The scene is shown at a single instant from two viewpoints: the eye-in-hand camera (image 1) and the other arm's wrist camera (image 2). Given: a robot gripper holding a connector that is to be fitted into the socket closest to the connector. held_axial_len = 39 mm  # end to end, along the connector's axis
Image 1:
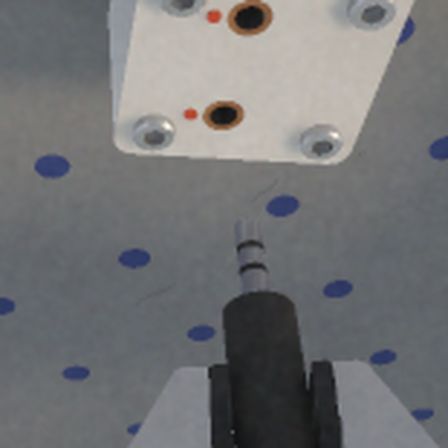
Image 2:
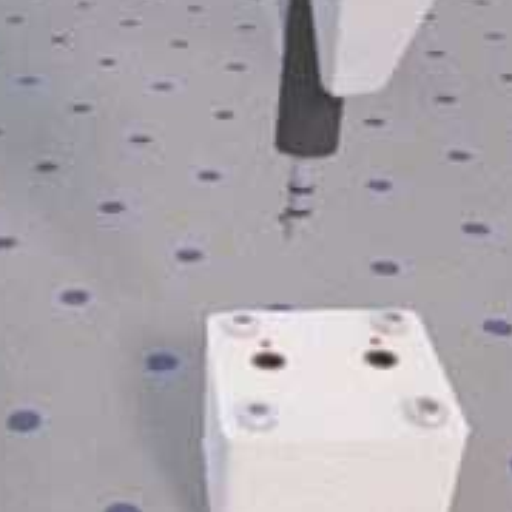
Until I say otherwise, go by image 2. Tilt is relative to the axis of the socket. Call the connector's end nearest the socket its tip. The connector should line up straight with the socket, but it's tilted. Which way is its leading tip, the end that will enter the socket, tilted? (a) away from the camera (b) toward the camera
b
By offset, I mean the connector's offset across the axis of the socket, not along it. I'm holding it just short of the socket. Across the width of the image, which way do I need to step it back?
To the left.
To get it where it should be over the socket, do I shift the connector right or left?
left
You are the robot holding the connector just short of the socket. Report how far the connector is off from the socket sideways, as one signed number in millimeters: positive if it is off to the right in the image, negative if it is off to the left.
+2.4 mm
